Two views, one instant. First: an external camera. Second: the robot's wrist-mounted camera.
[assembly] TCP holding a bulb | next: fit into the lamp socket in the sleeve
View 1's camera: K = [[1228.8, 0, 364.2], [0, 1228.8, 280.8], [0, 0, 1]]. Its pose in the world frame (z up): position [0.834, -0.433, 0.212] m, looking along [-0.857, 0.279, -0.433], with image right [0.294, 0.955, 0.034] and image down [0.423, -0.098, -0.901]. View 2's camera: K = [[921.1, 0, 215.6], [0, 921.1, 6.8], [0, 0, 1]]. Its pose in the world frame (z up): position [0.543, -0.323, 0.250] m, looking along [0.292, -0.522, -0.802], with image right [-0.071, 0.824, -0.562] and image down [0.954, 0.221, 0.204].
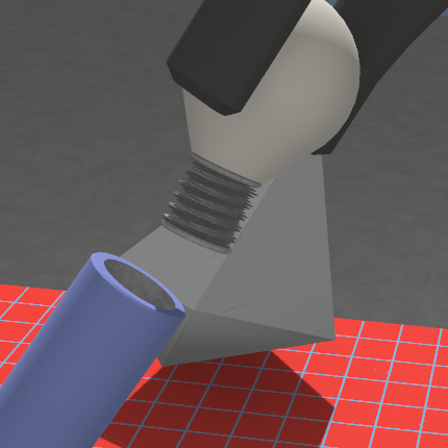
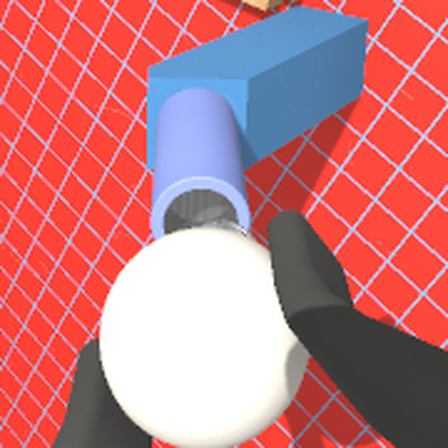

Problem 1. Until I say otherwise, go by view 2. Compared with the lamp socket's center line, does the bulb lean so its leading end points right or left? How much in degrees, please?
right, 7°
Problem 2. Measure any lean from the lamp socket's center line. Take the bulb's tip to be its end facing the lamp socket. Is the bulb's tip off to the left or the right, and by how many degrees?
The right, 7°
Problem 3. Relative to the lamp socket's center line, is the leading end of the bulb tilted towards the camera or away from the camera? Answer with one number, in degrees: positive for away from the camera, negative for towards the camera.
10
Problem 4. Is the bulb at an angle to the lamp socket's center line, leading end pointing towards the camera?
no
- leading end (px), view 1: (195, 239)
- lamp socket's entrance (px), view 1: (140, 284)
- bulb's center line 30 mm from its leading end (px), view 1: (265, 84)
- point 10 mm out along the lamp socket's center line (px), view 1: (171, 239)
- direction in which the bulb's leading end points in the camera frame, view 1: [-0.42, 0.90, 0.09]
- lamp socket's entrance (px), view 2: (200, 222)
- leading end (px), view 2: (222, 254)
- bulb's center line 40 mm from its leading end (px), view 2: (199, 360)
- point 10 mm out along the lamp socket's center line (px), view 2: (201, 249)
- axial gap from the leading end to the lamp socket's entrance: 12.1 mm
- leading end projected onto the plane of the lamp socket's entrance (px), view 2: (219, 222)
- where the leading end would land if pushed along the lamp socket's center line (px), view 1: (157, 293)
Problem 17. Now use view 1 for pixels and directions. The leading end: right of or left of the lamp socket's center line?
right
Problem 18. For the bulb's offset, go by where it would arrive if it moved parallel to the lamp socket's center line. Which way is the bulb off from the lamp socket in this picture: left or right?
right
